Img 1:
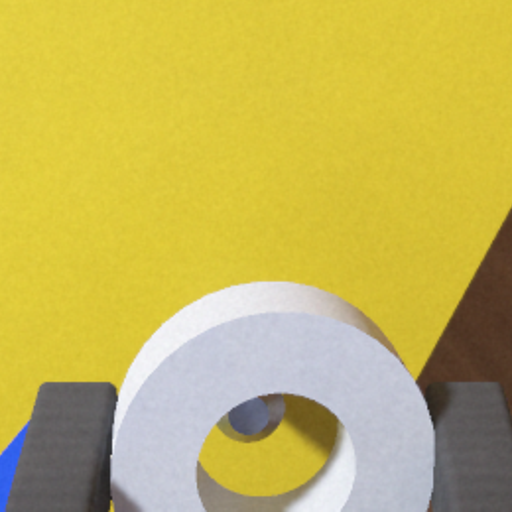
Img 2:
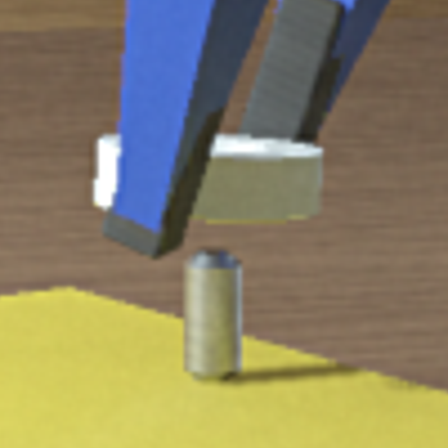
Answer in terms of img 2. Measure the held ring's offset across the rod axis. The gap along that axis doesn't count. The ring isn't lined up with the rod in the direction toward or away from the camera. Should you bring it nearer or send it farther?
Nearer
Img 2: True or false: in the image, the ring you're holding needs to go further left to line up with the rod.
False
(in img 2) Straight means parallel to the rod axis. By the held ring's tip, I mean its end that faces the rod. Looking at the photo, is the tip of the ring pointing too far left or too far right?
It's pointing too far left.
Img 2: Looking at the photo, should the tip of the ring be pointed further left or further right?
It should be pointed further right.
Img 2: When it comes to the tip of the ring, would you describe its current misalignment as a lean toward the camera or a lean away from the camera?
Toward
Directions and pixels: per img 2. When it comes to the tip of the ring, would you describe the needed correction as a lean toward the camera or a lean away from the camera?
Away
